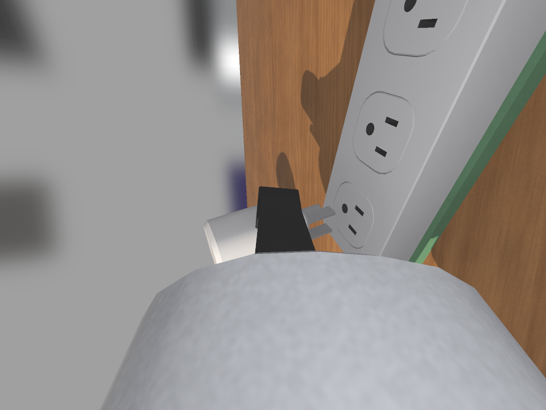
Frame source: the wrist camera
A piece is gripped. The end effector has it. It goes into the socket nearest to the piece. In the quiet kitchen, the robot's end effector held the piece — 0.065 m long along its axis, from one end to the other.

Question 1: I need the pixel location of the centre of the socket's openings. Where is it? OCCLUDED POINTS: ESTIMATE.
[350, 214]

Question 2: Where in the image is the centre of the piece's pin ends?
[325, 213]

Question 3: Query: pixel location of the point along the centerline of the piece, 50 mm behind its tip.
[241, 243]

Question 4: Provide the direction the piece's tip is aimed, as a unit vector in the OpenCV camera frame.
[0.90, -0.28, 0.33]

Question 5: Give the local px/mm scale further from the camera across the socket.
1.1

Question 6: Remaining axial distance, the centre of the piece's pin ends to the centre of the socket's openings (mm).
10.6 mm

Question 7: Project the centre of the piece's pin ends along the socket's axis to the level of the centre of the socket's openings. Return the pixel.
[341, 211]

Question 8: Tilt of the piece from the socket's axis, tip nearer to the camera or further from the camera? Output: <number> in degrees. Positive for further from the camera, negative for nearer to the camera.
+2

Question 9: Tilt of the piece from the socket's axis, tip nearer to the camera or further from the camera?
Further

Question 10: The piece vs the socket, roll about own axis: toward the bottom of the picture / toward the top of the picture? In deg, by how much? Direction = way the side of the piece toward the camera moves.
Down, 2 degrees

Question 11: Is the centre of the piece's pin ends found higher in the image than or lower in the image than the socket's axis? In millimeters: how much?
Higher, 2.3 mm

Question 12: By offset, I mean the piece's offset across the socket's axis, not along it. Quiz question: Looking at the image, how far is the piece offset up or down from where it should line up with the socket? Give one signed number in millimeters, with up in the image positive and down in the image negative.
+2.3 mm

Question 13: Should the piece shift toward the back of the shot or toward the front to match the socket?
Toward the front

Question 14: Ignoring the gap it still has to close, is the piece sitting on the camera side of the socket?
No
